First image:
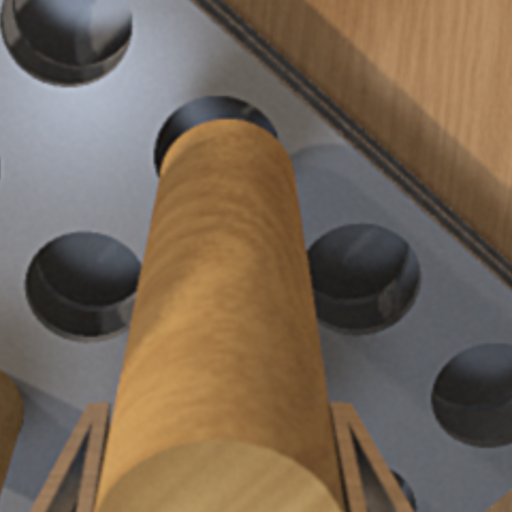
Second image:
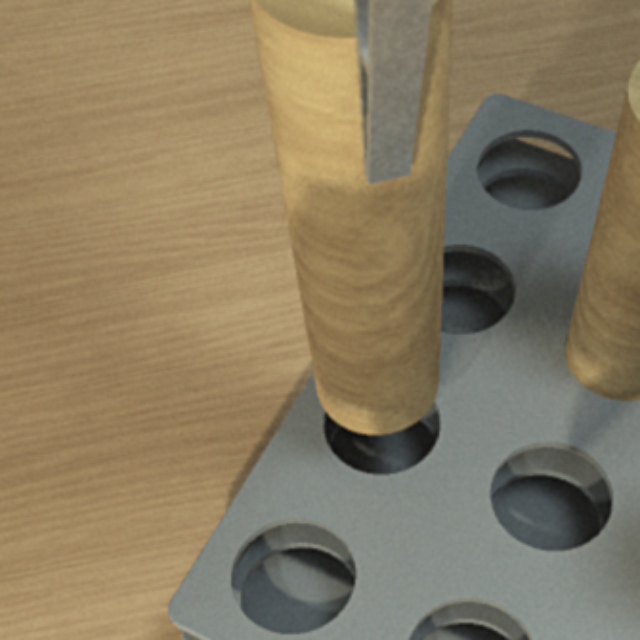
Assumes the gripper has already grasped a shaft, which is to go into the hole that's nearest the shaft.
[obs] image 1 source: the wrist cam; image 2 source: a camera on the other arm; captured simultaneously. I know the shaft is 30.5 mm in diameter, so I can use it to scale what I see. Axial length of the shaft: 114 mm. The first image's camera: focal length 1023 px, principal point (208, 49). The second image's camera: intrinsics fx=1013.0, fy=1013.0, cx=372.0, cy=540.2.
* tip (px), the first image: (227, 183)
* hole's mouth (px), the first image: (217, 156)
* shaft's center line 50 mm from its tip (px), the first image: (224, 291)
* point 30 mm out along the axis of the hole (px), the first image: (217, 208)
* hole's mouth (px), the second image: (382, 422)
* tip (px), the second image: (377, 380)
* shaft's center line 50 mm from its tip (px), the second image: (368, 248)
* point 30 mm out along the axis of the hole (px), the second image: (378, 357)
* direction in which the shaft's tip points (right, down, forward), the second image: [0.04, 0.39, 0.92]
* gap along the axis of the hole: 1.69 cm
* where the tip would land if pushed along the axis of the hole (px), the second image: (379, 415)
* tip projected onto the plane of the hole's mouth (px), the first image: (226, 156)
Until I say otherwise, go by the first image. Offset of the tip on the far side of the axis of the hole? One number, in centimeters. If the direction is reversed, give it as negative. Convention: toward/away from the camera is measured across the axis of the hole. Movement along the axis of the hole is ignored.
-0.01
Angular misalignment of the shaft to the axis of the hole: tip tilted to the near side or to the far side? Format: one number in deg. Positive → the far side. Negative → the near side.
0.8
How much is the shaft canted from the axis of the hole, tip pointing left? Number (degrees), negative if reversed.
-0.9
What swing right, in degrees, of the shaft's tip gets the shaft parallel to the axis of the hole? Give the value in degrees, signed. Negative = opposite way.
-0.9
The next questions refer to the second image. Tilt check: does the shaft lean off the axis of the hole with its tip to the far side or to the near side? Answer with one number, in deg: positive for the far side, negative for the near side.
1.1
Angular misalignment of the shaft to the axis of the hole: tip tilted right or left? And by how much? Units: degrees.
right, 0.5°
